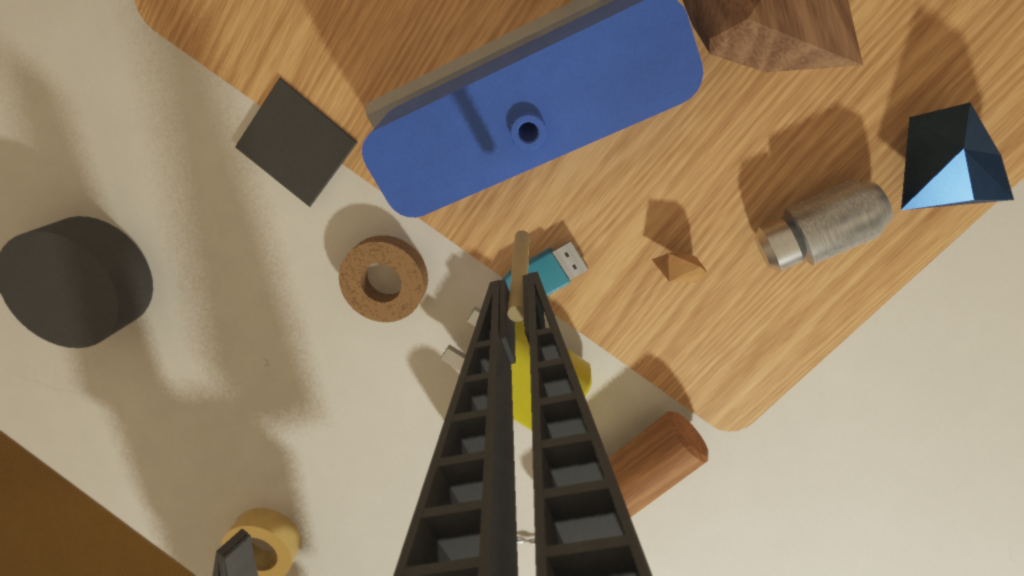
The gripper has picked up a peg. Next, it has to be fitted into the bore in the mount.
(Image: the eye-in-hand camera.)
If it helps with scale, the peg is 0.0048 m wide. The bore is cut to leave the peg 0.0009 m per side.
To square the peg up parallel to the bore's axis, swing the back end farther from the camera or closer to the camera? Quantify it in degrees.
1° farther
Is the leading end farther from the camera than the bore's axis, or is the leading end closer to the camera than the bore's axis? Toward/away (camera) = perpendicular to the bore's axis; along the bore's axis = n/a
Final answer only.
Farther
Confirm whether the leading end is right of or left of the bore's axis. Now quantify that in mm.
0 mm
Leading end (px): (522,237)
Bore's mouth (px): (528,132)
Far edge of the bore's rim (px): (527,142)
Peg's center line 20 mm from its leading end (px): (520,264)
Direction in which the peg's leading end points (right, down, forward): [0.04, -0.48, 0.87]
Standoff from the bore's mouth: 18 mm
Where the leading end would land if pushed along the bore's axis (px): (523,215)
